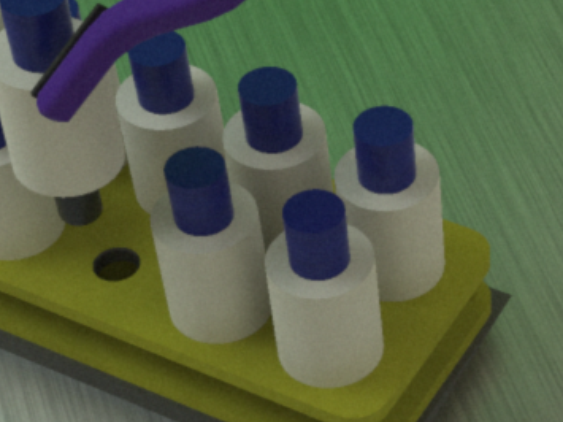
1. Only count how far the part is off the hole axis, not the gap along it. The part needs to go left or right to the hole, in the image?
Right
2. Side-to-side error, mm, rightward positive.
-4.5 mm
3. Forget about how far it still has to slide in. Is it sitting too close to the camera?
Yes
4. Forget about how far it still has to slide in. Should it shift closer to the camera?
No
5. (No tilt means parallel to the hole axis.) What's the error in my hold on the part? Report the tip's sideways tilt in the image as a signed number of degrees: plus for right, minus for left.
-2°
